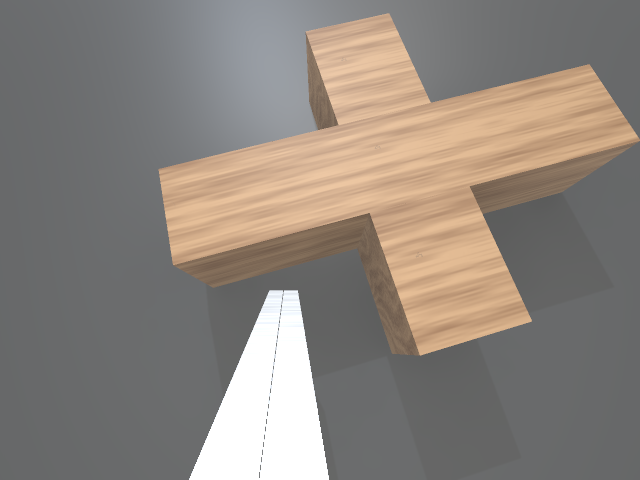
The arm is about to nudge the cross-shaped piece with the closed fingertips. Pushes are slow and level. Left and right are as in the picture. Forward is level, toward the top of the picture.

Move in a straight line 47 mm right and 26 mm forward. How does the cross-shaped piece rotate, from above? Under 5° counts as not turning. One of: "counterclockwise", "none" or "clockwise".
counterclockwise

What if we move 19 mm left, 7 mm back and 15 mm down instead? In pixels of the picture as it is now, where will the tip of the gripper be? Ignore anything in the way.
[229, 332]

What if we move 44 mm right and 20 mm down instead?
[424, 312]

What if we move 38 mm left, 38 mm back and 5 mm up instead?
[111, 471]
